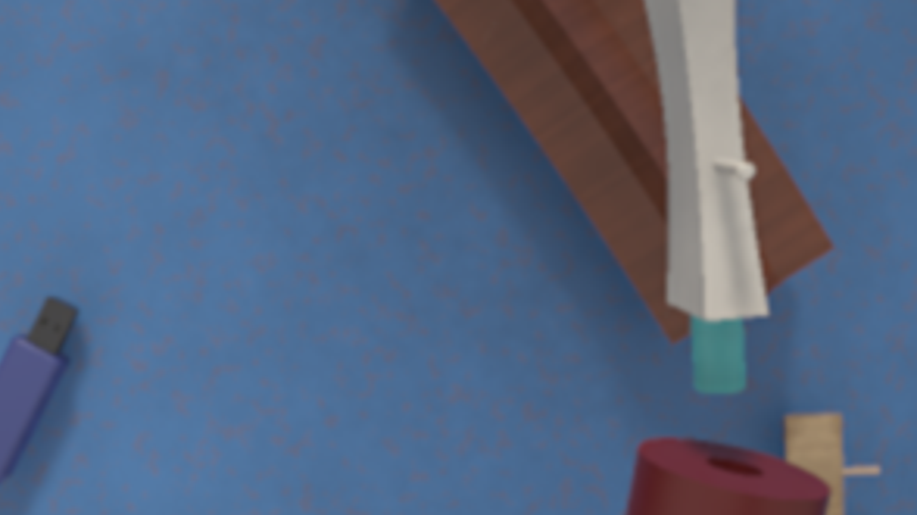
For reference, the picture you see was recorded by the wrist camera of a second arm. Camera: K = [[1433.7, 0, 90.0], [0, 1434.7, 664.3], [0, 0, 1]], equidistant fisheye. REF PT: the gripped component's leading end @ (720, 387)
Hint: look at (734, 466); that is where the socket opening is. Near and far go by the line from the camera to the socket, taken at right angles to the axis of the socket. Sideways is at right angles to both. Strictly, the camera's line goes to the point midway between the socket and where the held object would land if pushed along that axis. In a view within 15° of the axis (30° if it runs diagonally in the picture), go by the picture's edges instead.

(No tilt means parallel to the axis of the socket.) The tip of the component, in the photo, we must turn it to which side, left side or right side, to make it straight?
left
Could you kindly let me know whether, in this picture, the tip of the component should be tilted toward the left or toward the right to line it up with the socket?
The tip should be tilted toward the left.
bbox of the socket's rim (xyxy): [706, 457, 763, 476]
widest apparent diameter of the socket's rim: 59 px
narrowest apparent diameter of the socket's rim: 13 px
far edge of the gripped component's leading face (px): (721, 381)
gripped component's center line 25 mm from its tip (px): (693, 38)
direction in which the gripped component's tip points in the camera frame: [0.16, 0.91, 0.38]
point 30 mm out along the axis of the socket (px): (800, 48)
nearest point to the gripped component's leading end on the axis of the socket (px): (747, 398)
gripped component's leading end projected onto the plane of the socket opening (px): (707, 454)
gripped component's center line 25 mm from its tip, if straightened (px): (770, 44)
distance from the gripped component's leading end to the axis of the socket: 2.9 mm
